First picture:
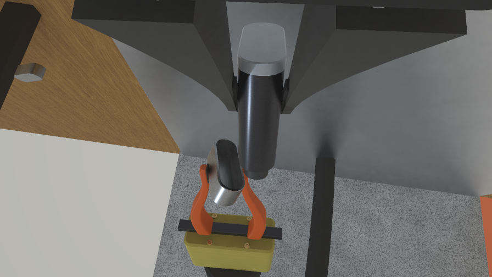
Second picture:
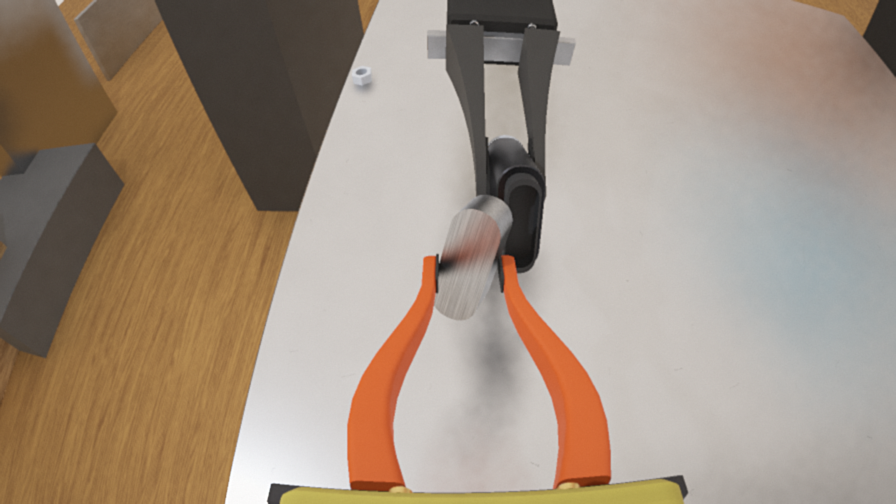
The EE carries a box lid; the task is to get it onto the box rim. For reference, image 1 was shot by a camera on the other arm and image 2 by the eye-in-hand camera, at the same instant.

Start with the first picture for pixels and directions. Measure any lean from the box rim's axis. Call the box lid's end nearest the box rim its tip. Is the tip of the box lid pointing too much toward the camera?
Yes
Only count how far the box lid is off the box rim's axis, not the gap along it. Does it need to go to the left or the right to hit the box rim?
right
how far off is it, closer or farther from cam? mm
farther, 6 mm
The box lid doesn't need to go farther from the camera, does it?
No, it doesn't.
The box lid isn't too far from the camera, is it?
Yes, it is.
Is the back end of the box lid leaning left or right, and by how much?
Left, 21°
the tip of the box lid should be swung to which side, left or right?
left
